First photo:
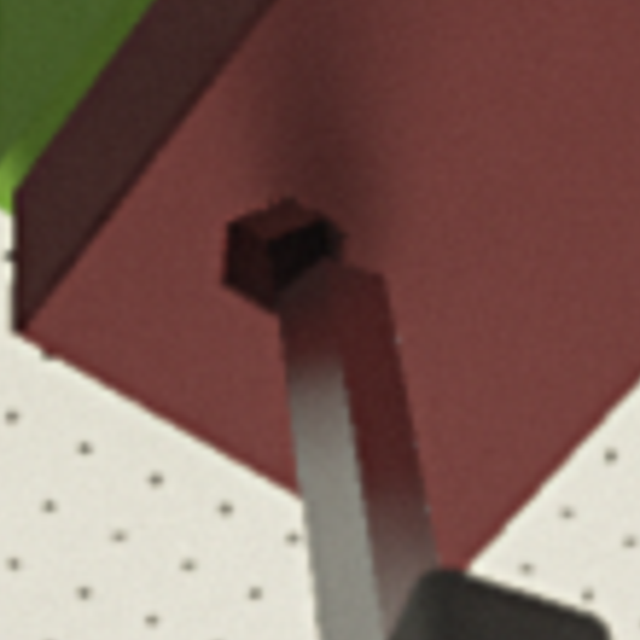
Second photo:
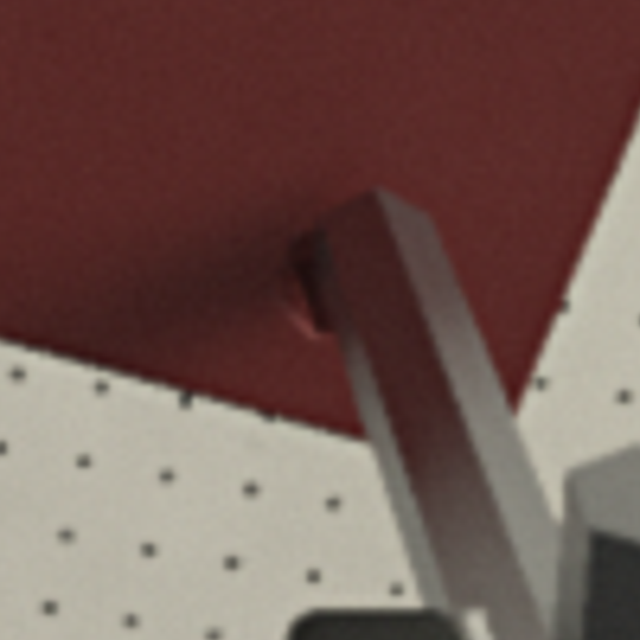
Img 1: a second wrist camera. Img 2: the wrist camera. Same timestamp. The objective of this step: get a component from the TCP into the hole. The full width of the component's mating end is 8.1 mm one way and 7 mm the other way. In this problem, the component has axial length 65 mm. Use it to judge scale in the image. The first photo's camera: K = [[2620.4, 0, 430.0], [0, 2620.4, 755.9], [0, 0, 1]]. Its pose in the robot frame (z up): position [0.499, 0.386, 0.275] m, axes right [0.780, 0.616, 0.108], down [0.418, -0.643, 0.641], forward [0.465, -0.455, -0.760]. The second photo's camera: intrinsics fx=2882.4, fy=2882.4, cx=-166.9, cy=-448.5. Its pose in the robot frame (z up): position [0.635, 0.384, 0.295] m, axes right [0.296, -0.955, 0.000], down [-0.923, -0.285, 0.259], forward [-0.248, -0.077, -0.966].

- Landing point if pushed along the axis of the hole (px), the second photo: [365, 226]
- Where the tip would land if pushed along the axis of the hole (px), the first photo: [332, 293]
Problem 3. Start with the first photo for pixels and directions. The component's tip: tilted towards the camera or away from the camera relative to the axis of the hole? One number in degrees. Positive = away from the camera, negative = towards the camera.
0
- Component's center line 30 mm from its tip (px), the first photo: [379, 589]
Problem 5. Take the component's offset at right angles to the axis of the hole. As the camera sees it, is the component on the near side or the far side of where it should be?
the far side
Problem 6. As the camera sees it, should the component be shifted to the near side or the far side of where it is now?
the near side
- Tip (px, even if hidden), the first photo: [335, 309]
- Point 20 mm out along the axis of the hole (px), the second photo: [397, 456]
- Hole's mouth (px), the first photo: [282, 257]
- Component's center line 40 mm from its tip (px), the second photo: [515, 633]
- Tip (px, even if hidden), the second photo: [370, 240]
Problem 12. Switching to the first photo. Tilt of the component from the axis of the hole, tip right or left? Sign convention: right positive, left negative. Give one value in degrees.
0
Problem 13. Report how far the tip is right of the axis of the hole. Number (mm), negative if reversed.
2.8
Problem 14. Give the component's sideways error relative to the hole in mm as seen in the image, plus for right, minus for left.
+2.8 mm
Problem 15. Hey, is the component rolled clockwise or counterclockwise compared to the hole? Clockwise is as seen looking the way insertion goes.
Counterclockwise
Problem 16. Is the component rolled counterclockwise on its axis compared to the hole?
Yes
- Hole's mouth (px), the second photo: [338, 281]
